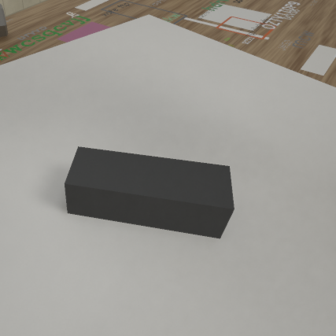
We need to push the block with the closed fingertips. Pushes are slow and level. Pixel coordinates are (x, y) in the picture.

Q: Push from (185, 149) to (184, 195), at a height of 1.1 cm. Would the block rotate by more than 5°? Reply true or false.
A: true

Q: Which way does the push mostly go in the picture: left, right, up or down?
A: down
